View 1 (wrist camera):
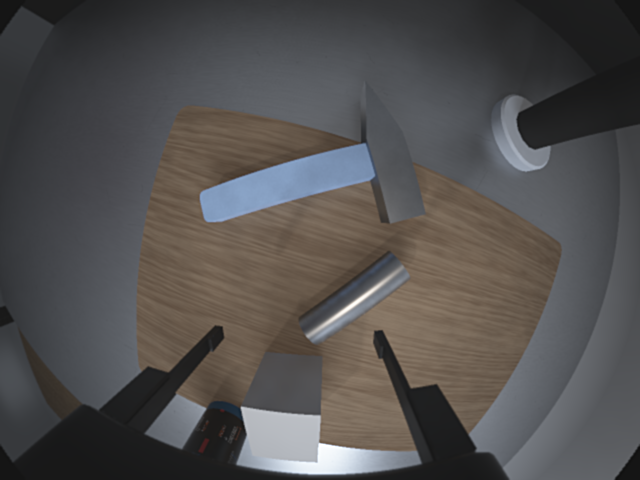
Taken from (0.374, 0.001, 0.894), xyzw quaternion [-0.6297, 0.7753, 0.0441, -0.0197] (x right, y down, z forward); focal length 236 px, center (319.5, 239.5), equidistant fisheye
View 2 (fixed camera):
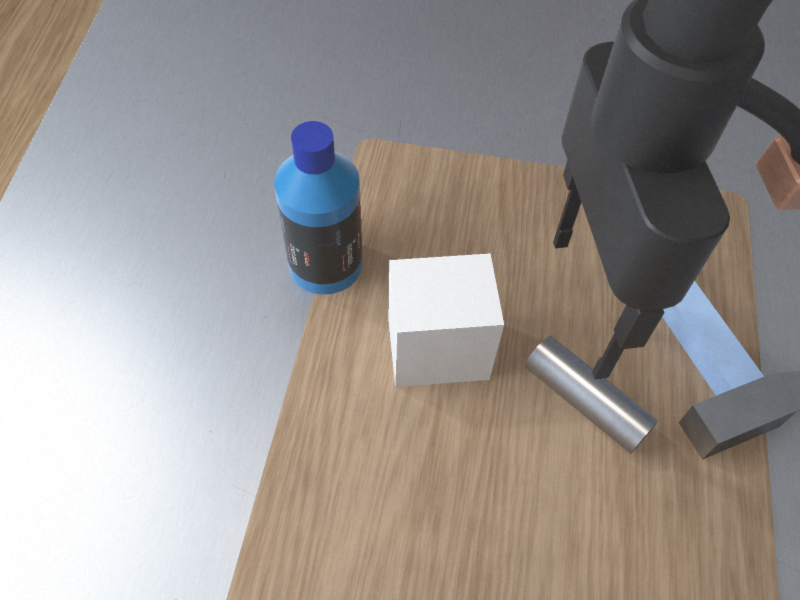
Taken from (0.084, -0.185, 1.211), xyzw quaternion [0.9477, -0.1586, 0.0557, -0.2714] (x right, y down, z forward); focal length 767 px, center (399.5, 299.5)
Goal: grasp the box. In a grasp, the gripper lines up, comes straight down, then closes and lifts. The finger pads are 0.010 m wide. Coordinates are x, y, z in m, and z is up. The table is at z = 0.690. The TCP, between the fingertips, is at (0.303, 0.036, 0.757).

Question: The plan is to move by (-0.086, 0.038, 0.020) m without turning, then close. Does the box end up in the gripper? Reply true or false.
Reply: false

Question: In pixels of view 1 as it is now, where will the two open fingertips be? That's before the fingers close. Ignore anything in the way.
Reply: (214, 431) and (339, 444)

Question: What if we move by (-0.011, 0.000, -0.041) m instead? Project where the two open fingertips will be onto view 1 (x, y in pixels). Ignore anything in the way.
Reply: (246, 321) and (365, 324)

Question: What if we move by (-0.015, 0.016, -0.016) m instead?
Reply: (220, 341) and (351, 347)

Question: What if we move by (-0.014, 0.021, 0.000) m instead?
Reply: (206, 349) and (345, 359)

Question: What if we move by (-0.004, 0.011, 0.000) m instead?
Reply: (213, 338) and (358, 345)

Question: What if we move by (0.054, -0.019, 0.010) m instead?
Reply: (219, 253) and (395, 253)

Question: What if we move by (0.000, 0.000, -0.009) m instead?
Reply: (228, 326) and (370, 330)
